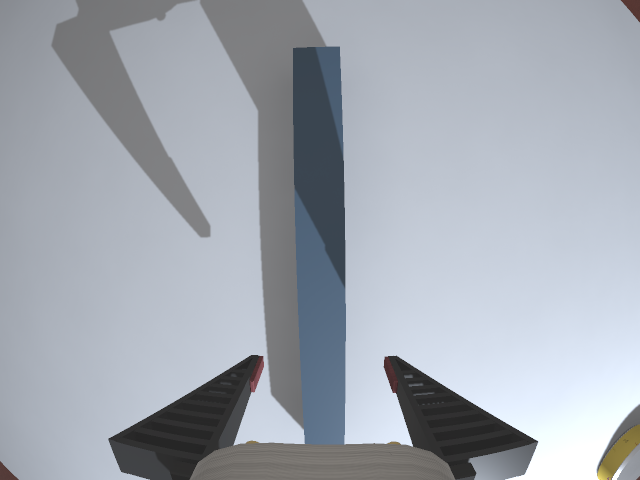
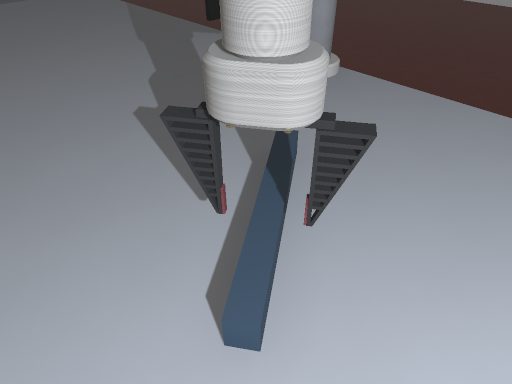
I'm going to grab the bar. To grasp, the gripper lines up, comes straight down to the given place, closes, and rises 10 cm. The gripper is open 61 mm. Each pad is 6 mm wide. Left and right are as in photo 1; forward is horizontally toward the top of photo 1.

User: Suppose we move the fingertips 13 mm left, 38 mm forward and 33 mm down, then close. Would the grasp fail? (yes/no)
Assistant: no
